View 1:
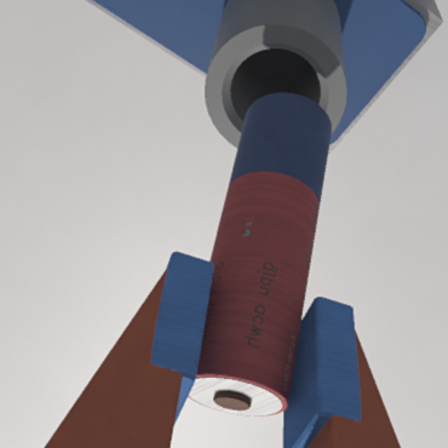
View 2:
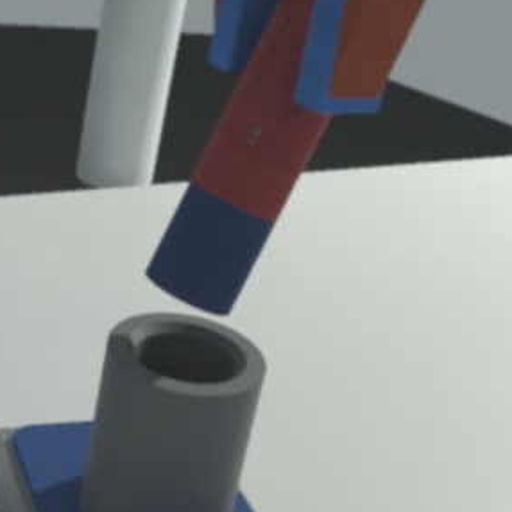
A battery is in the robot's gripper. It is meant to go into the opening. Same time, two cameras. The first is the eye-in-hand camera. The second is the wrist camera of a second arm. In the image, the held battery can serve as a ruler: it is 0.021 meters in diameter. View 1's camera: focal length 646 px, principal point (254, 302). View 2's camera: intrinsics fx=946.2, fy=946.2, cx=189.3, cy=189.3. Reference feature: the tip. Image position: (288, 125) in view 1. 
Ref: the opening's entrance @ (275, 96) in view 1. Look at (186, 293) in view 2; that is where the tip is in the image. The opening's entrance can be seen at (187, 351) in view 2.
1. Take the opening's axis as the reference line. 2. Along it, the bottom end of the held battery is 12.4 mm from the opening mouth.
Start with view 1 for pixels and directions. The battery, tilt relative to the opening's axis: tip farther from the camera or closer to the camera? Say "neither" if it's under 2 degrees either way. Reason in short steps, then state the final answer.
Tip at (288, 125)
50 mm back along its center line: (251, 306)
If it were straight, that would be at (282, 257)
The difference has a component of 60.8 px farther from the camera
At about 3.85 px/mm, that's 60.8 / 3.85 = 15.8 mm
Its tail end leans asin(15.8 / 50) = 18° that way, so its tip points closer to the camera
=> closer
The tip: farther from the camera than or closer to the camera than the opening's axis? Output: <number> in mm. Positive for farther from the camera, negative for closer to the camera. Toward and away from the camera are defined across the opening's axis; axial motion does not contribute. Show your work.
View 1: tip at (288, 125), opening at (275, 96)
View 2: tip at (186, 293), opening at (187, 351)
Let g be the gap along the axis, d the offset away from view 1's camera, and s the offset to the right in view 1
s ≈ 3.7 mm
In view 1 it looks 6.2 mm out along the axis: 0.43 g + 0.9 d - 0.02 s = 6.2
In view 2 it looks 12.2 mm out along the axis: 0.88 g + 0.41 d + 0.24 s = 12.2
Solving: g = 12.4 mm, d = 1.1 mm
=> 1.1
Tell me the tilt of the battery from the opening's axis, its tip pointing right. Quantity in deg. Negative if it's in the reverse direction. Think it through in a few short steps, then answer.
Tip at (288, 125)
50 mm back along its center line: (251, 306)
If it were straight, that would be at (282, 257)
The difference has a component of 28.4 px left
At about 5.15 px/mm, that's 28.4 / 5.15 = 5.5 mm
Its tail end leans asin(5.5 / 50) = 6° that way, so its tip points right
=> 6
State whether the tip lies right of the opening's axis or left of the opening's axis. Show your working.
Tip at (288, 125), opening at (275, 96)
Gap along the axis ≈ 12.4 mm
Pushed straight in, it lands at (289, 101)
Its miss has a component of 14.7 px right
Scale that way ≈ 3.94 px/mm
Offset = 14.7 / 3.94 = 3.7 mm
=> right
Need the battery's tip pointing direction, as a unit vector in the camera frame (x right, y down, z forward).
[0.18, -0.87, 0.46]
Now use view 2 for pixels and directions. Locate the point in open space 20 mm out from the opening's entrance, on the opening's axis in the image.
(204, 270)
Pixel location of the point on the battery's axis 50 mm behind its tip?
(289, 90)
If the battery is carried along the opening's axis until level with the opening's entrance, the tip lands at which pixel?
(176, 342)
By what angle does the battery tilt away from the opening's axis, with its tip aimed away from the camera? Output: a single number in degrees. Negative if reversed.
-13
